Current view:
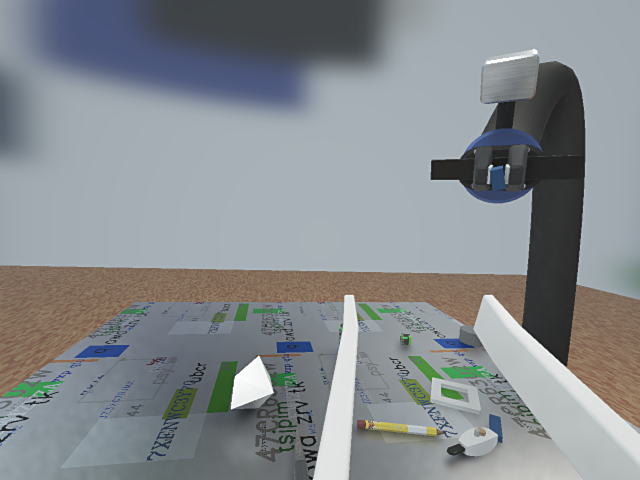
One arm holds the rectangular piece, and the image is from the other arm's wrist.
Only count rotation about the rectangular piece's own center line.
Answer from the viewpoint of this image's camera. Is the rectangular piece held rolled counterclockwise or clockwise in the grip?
Counterclockwise

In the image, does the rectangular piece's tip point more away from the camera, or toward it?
Toward

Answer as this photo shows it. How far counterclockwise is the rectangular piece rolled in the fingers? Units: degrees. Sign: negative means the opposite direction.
13

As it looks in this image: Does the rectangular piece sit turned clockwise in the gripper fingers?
No

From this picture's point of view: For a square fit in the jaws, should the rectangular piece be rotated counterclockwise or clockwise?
Clockwise
